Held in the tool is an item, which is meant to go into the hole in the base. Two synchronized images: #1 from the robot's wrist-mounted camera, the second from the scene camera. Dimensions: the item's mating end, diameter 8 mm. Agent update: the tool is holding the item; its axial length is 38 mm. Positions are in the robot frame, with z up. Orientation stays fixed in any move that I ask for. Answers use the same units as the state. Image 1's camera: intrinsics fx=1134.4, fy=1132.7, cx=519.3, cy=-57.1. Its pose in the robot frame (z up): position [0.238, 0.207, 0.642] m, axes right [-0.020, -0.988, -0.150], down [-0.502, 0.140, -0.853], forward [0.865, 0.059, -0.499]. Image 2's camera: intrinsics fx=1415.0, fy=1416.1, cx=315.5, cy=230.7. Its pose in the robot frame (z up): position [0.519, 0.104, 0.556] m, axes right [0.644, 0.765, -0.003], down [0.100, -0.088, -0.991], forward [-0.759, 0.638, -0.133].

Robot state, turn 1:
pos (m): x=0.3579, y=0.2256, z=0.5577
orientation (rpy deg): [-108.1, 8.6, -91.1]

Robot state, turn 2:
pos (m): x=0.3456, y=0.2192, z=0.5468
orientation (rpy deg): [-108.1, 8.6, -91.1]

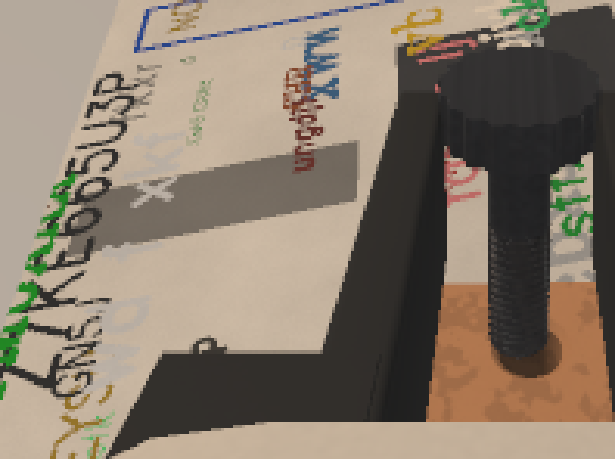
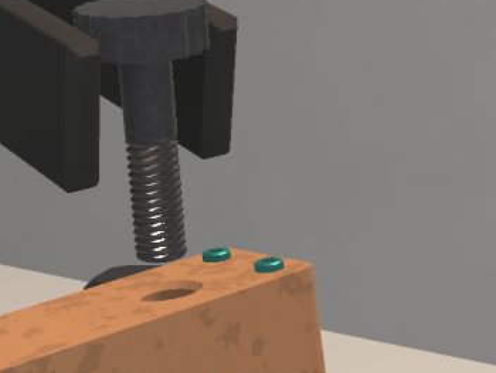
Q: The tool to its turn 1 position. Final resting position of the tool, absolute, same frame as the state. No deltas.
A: x=0.3579, y=0.2256, z=0.5577

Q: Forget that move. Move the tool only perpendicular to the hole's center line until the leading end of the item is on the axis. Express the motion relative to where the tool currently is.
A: x=0.0027, y=-0.0017, z=-0.0003
